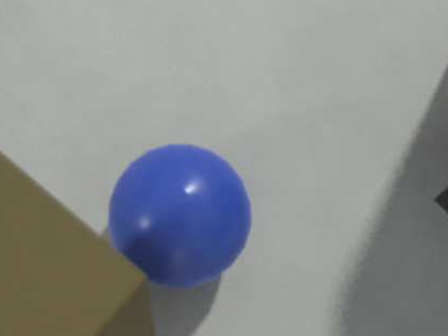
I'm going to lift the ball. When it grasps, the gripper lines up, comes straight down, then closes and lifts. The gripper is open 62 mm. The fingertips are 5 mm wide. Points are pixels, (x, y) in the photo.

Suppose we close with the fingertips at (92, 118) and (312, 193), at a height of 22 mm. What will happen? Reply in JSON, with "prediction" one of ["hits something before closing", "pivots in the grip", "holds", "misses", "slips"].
{"prediction": "slips"}
